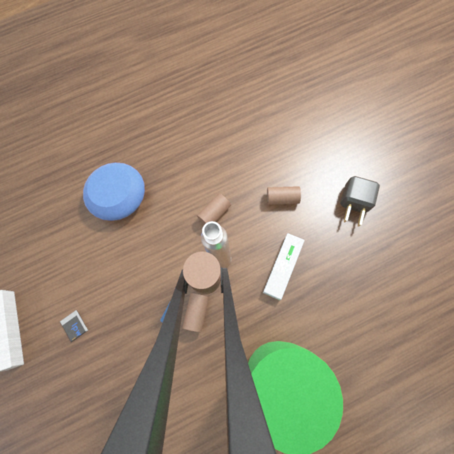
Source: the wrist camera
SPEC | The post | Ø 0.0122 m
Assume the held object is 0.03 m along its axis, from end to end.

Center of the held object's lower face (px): (205, 278)
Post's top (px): (211, 230)
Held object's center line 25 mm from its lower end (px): (202, 271)
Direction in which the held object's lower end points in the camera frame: [-0.01, 0.29, 0.96]
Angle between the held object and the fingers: 39 degrees
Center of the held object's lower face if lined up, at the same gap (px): (208, 219)

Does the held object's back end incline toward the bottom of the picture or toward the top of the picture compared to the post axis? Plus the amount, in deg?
0 degrees

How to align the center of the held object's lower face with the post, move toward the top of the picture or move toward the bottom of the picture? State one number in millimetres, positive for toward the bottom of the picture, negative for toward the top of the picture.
-34

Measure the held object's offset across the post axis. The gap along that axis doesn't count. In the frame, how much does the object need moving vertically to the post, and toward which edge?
34 mm, toward the top edge

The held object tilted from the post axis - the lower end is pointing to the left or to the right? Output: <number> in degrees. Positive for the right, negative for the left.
-3

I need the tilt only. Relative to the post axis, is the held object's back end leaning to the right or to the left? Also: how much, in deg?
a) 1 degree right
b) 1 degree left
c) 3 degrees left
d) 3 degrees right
d
